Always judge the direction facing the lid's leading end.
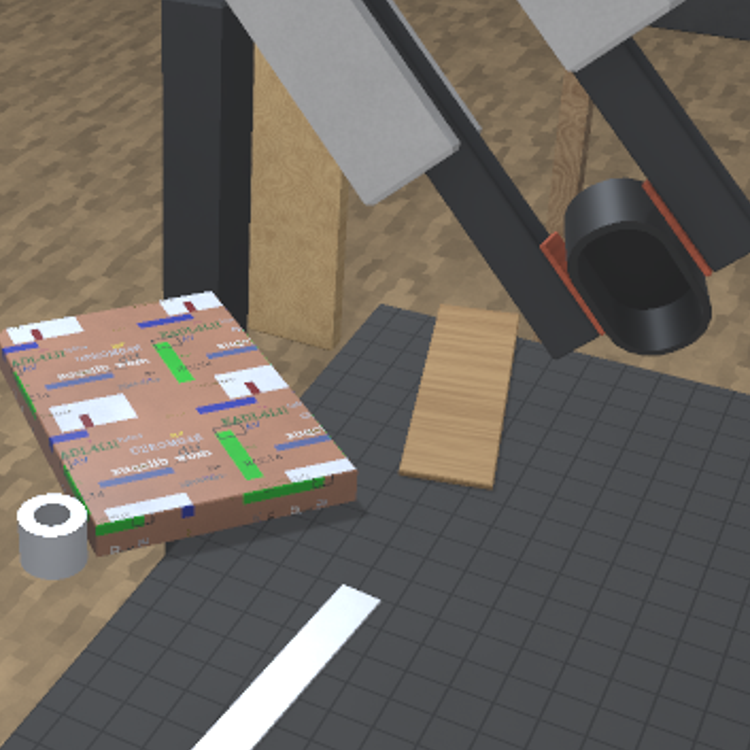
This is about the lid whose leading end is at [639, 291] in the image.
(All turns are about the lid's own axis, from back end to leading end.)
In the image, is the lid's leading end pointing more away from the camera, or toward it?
toward
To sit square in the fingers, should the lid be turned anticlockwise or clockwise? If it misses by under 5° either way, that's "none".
anticlockwise
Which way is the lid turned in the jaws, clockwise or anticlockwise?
clockwise
